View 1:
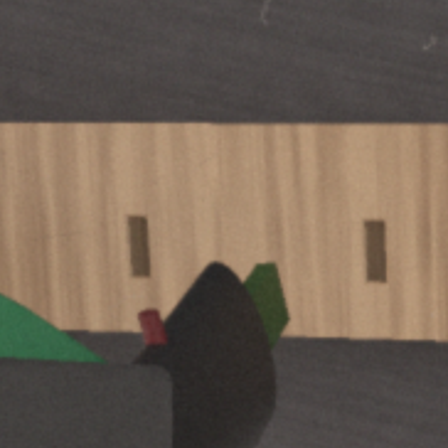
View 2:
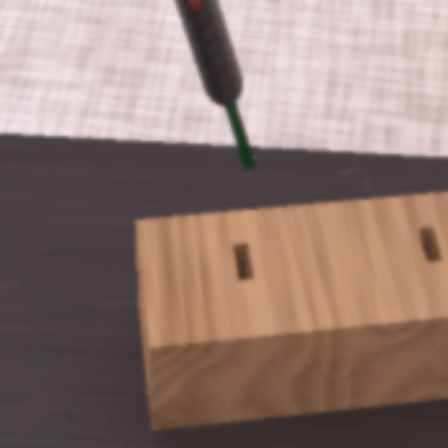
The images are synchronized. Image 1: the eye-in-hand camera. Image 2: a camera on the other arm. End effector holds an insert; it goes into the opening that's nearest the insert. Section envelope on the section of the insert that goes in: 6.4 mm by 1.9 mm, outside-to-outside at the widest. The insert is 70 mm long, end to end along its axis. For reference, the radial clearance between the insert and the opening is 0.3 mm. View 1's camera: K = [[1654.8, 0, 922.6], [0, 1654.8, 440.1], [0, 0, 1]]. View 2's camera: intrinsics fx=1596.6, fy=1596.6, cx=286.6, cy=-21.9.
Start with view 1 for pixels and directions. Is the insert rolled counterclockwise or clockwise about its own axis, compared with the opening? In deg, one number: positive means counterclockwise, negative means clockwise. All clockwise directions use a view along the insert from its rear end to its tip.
+3

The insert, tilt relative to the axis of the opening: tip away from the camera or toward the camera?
Away

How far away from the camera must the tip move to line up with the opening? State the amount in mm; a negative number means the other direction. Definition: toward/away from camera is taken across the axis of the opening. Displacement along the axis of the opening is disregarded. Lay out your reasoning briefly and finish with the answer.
View 1: tip at (274, 290), opening at (374, 251)
View 2: tip at (247, 158), opening at (243, 260)
Let g be the gap along the axis, d the offset away from view 1's camera, and s the offset downward in view 1
s ≈ 3.1 mm
In view 1 it looks 10.2 mm out along the axis: 0.47 g + 0.88 d - 0.01 s = 10.2
In view 2 it looks 0.1 mm across the axis (right is positive): 0.96 d - 0.27 s = 0.1
Solving: g = 19.9 mm, d = 1.0 mm
Answer: -1.0

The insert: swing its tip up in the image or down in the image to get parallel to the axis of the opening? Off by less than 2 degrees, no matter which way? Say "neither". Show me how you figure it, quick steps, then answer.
Tip at (274, 290)
30 mm back along its center line: (187, 425)
If it were straight, that would be at (78, 313)
The difference has a component of 123.5 px down in the image
At about 11.71 px/mm, that's 123.5 / 11.71 = 10.5 mm
Its rear end leans asin(10.5 / 30) = 20° that way, so its tip points up in the image
Answer: Down

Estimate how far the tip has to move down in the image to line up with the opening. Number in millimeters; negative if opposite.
-3.1
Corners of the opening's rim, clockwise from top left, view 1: (363, 220), (383, 220), (385, 282), (366, 282)
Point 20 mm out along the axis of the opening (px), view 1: (278, 259)
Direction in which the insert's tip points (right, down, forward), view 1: [-0.09, -0.47, 0.88]
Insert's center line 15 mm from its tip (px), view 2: (219, 72)
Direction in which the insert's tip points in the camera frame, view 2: [0.26, 0.88, 0.40]
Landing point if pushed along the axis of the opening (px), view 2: (244, 244)
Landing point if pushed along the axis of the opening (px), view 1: (370, 279)

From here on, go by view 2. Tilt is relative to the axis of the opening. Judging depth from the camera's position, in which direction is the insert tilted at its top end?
Away from the camera's position

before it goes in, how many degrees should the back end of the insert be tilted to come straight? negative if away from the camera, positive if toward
+17°

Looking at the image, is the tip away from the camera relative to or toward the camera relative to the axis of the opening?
Away

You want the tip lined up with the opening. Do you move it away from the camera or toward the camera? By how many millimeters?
3.3 mm toward
